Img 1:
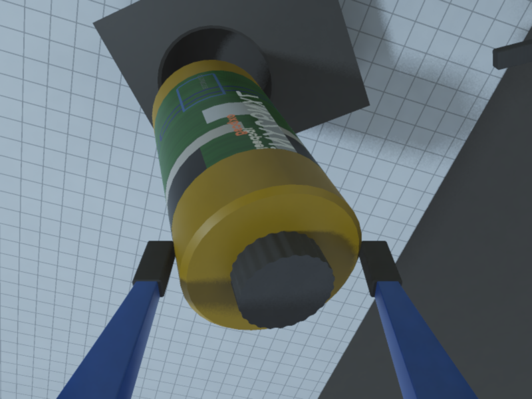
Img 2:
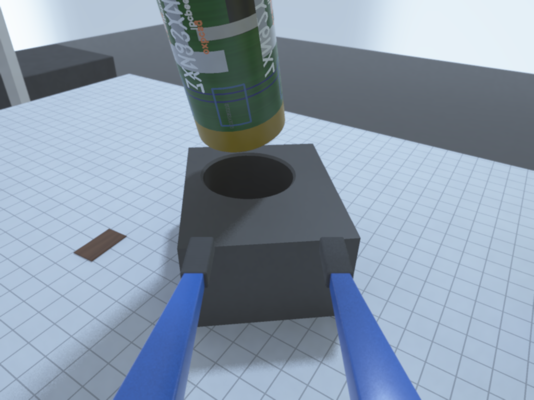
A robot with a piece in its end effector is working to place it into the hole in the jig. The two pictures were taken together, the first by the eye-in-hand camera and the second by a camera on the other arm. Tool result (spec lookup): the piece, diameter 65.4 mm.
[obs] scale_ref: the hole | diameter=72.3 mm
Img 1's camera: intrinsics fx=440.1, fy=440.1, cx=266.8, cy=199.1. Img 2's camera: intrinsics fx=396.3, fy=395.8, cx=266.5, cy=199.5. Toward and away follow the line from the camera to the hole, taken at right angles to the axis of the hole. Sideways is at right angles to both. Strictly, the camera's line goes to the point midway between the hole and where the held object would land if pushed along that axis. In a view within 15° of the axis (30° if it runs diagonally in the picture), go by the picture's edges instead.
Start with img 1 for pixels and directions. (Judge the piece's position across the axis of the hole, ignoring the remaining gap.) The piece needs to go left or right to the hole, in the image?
Left
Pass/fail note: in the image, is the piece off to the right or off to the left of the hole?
Off to the right
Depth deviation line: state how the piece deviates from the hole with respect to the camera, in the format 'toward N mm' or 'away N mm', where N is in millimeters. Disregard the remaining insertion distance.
away 4 mm
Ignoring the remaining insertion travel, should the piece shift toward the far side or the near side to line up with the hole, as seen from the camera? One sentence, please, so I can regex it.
It should shift toward the near side.
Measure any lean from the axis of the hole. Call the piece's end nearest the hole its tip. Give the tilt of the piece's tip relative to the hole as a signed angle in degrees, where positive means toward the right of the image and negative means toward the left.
-16°
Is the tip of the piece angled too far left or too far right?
Too far left
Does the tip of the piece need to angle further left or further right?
Further right
